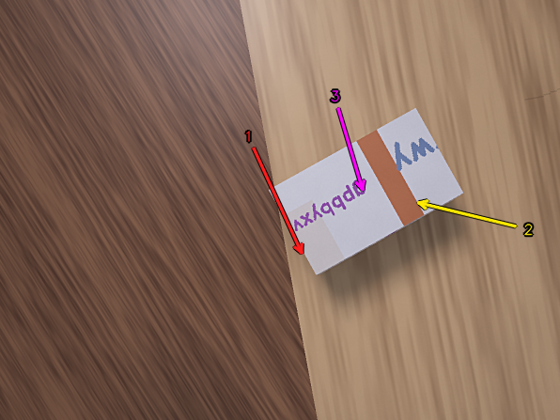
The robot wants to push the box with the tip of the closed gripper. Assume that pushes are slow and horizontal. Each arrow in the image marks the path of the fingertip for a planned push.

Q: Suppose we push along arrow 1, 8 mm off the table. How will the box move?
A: It slides, and turns counterclockwise by about 40° (seen from above).

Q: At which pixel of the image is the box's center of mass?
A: (365, 195)

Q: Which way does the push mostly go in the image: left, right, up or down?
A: down

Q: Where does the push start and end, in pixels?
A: From (253, 148) to (301, 252)
